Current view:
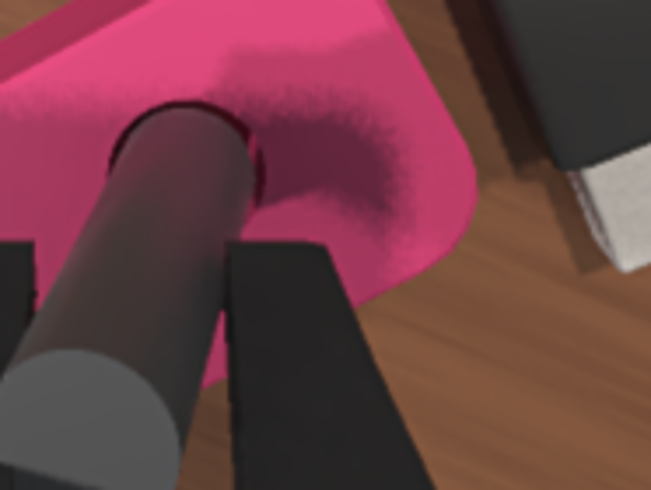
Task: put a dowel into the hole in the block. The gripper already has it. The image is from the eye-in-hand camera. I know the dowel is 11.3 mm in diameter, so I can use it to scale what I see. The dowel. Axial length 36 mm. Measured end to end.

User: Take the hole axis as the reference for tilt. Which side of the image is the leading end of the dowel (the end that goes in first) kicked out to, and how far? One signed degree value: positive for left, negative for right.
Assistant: -12°
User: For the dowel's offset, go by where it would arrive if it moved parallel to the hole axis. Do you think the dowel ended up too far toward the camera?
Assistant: Yes
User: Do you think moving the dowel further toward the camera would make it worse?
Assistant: Yes
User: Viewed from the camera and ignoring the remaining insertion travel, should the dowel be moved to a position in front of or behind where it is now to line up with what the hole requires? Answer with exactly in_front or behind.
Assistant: behind
